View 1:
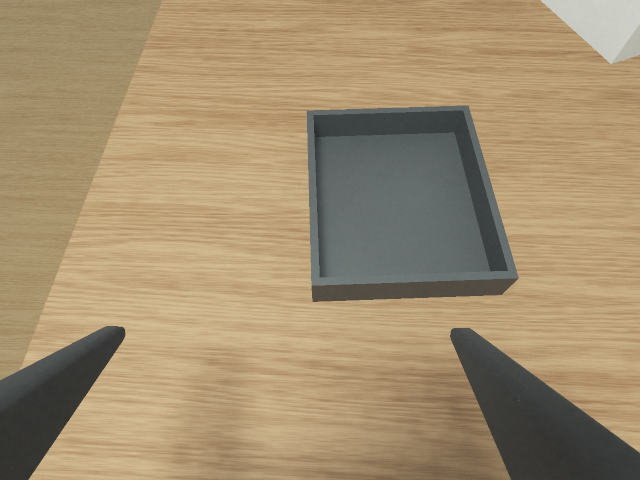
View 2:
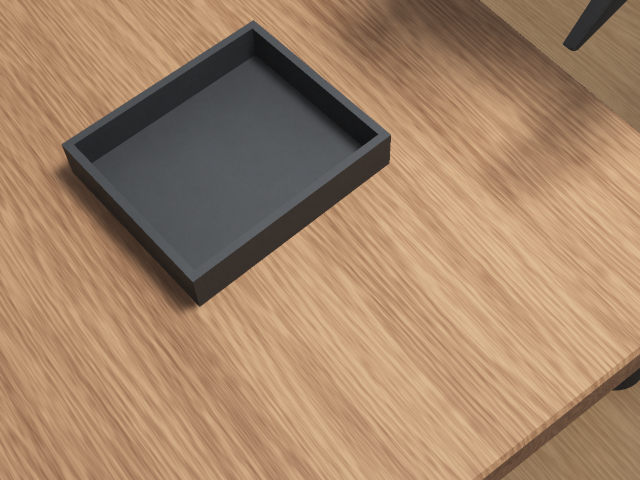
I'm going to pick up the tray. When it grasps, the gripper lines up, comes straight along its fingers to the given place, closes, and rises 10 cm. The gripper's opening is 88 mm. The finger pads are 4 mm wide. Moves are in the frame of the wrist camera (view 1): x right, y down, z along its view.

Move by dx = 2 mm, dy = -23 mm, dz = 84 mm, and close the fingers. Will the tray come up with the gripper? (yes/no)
no

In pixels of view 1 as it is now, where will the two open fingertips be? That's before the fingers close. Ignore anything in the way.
(212, 244) and (397, 245)

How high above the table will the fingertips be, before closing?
26 mm

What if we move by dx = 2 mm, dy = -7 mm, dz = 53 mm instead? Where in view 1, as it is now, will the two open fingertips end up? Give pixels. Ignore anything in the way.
(192, 284) and (412, 285)

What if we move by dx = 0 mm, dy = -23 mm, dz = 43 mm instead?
(179, 244) and (414, 244)
